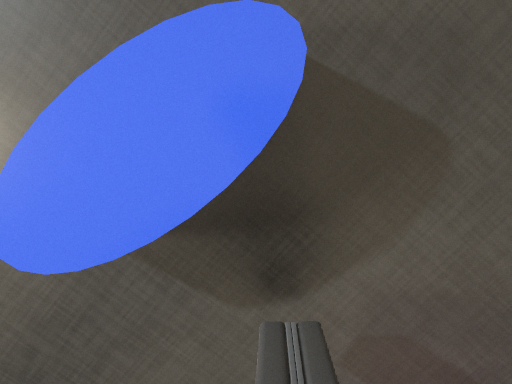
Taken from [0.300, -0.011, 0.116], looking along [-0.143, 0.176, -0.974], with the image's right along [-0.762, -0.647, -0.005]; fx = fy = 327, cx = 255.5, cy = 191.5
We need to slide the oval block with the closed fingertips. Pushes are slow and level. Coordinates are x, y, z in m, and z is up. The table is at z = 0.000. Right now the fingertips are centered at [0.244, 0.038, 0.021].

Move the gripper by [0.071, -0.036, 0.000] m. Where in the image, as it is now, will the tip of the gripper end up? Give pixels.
[187, 118]

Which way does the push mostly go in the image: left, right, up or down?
up

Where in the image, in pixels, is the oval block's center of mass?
[156, 144]

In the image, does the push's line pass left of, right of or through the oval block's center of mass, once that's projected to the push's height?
Right of it

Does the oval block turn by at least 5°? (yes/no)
yes
